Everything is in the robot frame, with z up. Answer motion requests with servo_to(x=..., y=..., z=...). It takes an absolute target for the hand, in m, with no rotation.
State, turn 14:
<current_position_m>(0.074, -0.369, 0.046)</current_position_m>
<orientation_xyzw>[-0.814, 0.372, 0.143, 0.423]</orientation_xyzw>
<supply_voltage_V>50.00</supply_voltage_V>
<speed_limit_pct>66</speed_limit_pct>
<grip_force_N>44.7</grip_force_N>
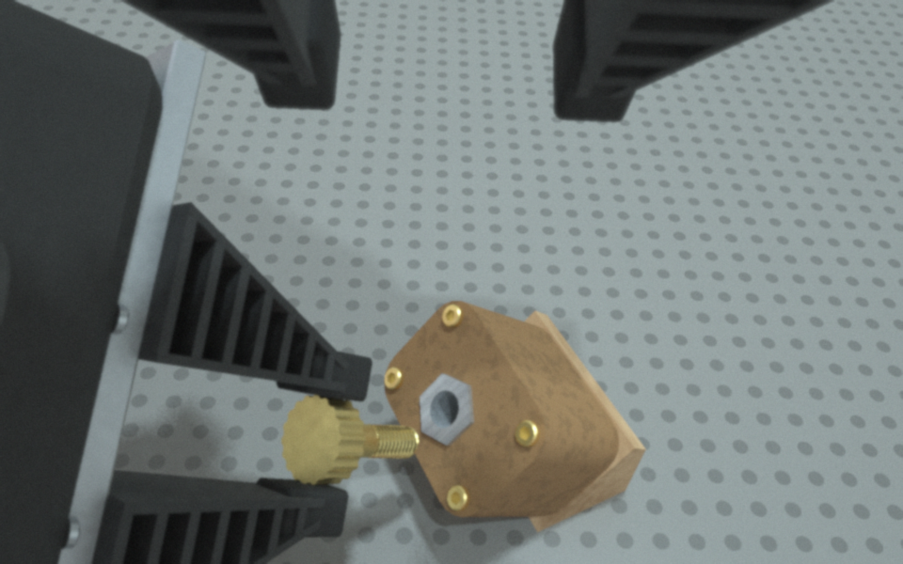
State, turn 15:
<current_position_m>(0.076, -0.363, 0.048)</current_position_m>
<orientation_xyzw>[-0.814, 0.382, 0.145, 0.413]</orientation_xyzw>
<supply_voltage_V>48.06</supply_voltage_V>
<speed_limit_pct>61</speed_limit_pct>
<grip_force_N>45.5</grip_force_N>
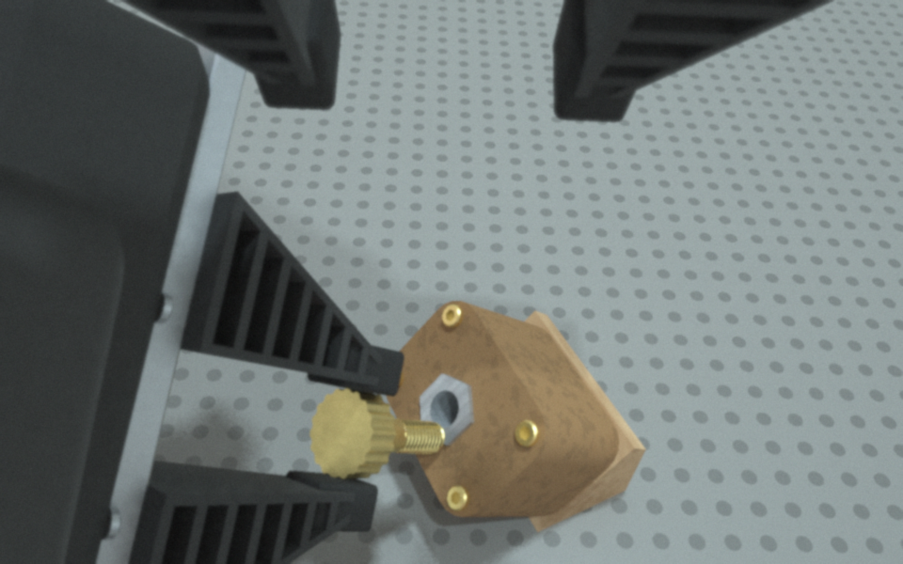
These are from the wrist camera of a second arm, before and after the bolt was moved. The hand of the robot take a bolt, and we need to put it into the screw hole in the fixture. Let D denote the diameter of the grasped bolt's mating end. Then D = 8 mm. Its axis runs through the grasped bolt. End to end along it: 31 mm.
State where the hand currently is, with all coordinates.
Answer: (0.076, -0.363, 0.048)
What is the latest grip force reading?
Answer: 45.5 N
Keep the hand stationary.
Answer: servo_to(x=0.076, y=-0.363, z=0.048)
